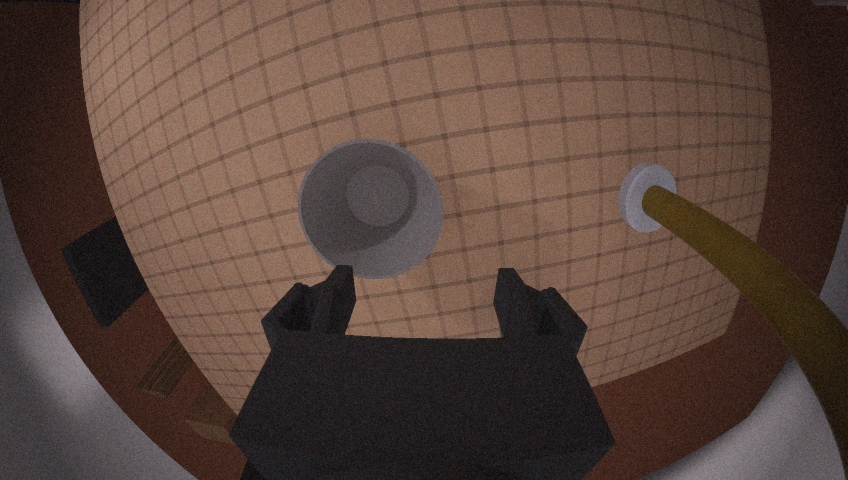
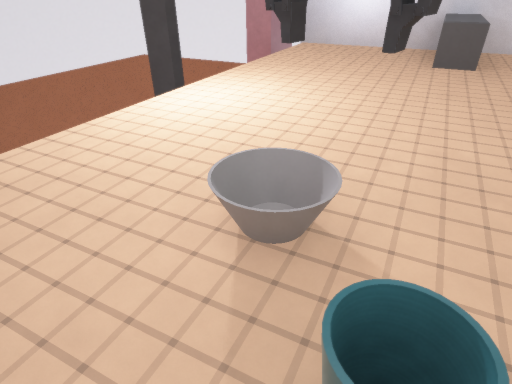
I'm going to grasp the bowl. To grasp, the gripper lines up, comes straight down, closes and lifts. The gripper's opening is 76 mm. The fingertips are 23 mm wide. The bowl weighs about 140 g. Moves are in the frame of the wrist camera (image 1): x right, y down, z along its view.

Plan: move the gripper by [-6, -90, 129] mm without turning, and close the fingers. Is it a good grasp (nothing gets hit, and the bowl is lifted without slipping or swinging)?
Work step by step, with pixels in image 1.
Open fingertips: [378, 170] and [457, 171]
Their height above the table: 35 mm
Way in: clear.
The fingers overlap it by 27 mm from their tips.
Width at the pads: 41 mm
Once gripped, the pads press on it about 20° from head-on.
Weight: about 140 g
Center of mass: [373, 203], 60 mm horizontally from the middle of where it's gripped
That's more twist than the pads can resist.
Answer: No

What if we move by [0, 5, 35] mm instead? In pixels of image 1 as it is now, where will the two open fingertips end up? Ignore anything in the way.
[366, 284] and [484, 286]

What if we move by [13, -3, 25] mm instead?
[384, 273] and [507, 275]
